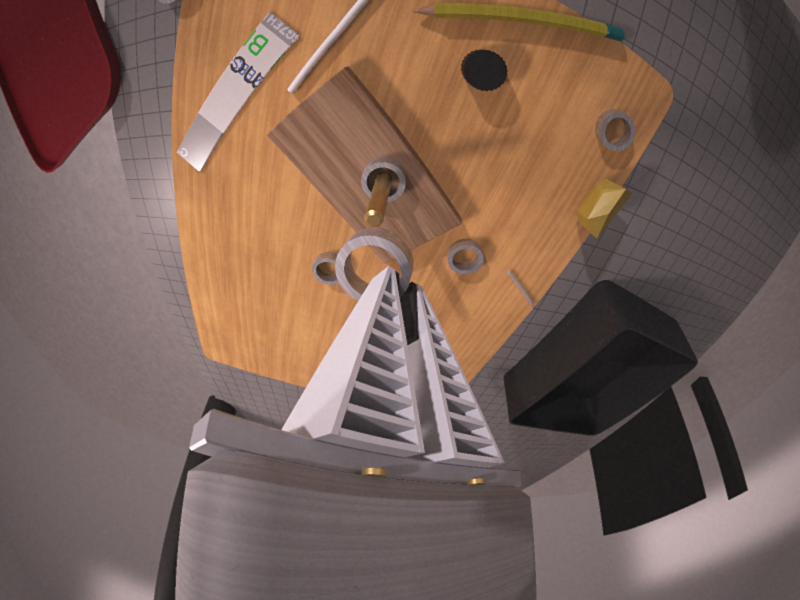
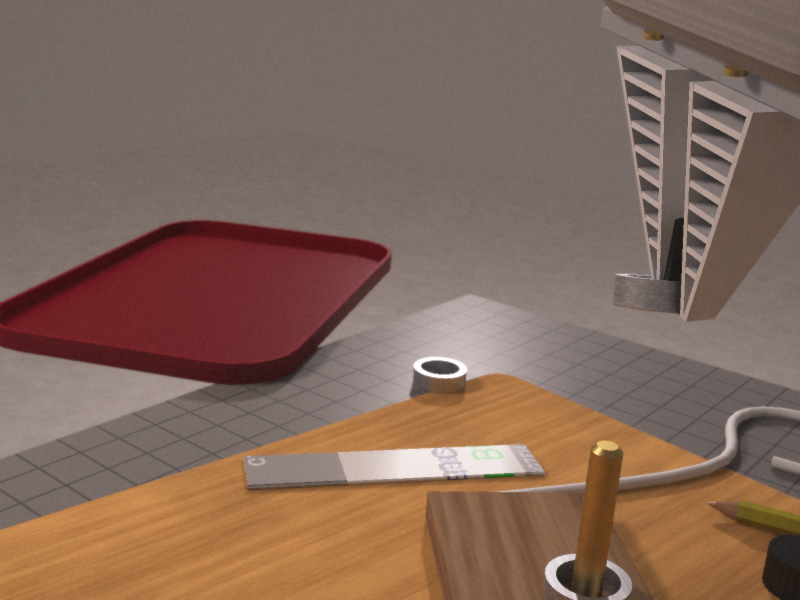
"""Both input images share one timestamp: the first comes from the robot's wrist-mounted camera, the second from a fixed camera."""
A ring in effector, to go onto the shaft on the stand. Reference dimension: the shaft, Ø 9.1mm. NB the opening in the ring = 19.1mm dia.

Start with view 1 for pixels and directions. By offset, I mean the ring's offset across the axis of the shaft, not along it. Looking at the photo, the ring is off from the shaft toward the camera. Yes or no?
Yes
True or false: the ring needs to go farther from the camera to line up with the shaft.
True
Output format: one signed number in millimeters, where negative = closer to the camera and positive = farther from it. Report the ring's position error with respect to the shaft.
-8.3
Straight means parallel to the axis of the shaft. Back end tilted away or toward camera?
toward
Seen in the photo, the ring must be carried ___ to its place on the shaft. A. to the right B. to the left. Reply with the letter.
B
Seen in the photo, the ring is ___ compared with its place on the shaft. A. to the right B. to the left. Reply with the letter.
A
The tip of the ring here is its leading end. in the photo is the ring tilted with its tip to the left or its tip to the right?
right
